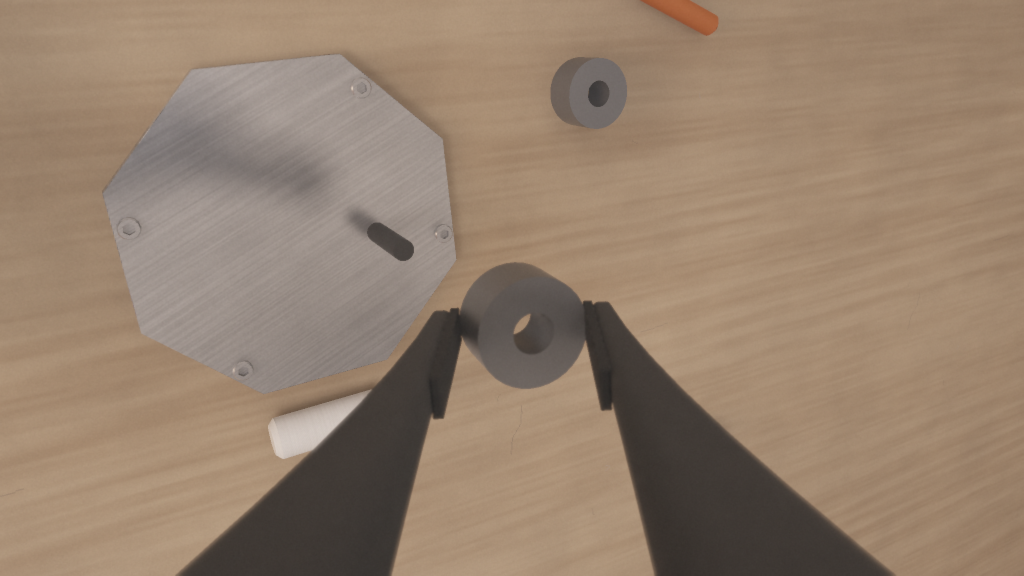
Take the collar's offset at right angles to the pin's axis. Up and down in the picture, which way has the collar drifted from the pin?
Up
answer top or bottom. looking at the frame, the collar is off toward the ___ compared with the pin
top
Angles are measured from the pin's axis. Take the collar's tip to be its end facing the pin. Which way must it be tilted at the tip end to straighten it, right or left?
left
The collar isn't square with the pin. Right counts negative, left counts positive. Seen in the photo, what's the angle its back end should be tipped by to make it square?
-6.8°
